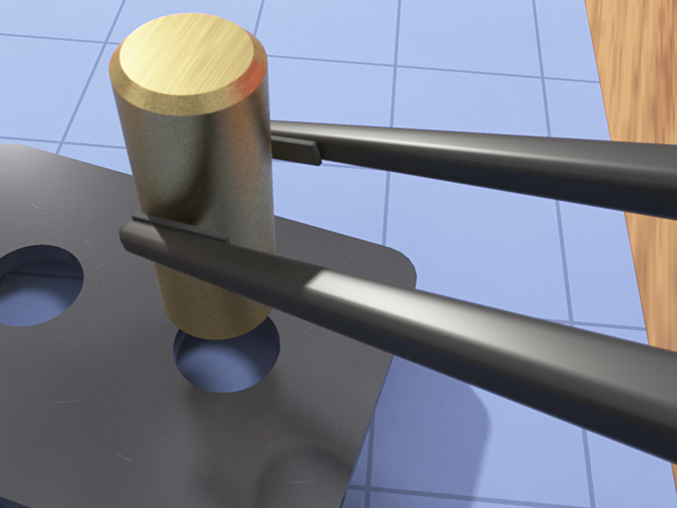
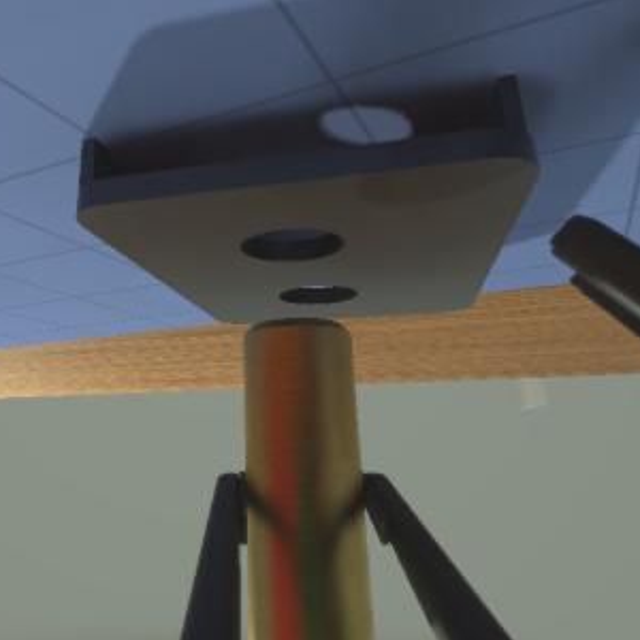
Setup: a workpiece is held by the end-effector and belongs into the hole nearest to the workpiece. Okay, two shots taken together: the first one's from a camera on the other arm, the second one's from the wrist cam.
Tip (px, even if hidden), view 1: (220, 296)
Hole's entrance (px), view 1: (226, 345)
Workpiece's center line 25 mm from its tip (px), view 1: (209, 215)
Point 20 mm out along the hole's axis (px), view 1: (219, 292)
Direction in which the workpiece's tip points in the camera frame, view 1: [-0.03, 0.63, 0.78]
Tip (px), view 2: (296, 326)
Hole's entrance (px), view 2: (292, 246)
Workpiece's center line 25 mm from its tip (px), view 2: (301, 448)
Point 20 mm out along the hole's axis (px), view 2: (296, 334)
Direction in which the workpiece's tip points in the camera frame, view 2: [0.00, -0.94, 0.33]
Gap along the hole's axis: 18.4 mm
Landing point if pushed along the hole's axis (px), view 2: (292, 246)
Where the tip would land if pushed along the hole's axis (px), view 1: (227, 345)
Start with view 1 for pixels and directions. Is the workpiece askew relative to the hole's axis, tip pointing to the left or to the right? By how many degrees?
0°
